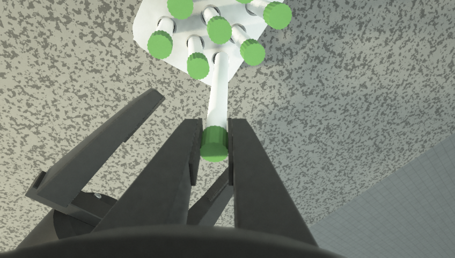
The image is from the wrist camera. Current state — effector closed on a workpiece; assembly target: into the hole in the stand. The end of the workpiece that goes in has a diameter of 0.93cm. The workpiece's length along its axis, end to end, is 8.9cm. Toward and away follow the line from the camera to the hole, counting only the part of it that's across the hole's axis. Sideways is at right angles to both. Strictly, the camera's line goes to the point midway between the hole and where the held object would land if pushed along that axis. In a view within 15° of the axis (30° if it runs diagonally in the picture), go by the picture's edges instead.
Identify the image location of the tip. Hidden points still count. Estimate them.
(222, 57)
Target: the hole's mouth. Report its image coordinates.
(220, 60)
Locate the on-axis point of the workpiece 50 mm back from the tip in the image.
(218, 98)
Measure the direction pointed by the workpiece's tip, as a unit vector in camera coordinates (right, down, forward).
[0.02, -0.65, 0.76]
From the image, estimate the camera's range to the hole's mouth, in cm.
17.9 cm
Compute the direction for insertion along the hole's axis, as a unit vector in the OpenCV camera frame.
[-0.15, -0.55, 0.82]
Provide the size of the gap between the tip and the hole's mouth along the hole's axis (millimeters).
8.4 mm
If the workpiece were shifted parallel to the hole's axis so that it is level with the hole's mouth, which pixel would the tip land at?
(220, 54)
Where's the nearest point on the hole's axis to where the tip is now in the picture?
(222, 63)
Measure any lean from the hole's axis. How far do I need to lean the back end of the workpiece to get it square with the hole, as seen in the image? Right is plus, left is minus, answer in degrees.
12°
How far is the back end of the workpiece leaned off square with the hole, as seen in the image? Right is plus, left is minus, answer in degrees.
-12°
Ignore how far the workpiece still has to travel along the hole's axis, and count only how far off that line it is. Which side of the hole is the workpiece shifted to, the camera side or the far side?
The camera side, 3.9 mm.
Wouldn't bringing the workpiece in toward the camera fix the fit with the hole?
No
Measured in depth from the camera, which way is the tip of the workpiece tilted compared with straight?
Toward the camera
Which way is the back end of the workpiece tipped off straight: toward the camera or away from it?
The back end is tipped away from the camera.
